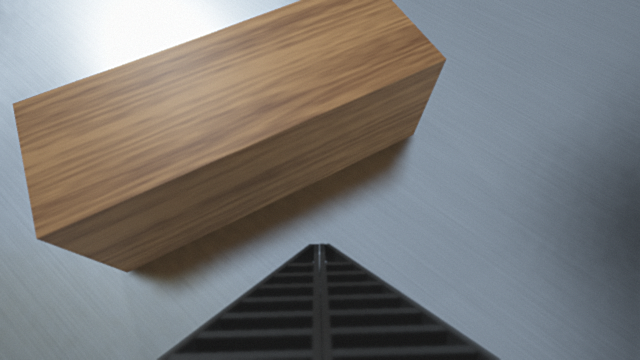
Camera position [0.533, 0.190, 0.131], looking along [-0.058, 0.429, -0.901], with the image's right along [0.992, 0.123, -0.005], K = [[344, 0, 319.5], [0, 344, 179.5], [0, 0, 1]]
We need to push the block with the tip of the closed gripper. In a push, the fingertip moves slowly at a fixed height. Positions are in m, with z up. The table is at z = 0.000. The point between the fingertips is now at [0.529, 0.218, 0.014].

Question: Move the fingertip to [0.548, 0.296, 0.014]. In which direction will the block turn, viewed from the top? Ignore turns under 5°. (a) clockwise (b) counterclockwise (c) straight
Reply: b

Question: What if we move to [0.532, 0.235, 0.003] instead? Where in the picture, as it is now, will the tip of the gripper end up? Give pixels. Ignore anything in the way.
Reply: [333, 218]
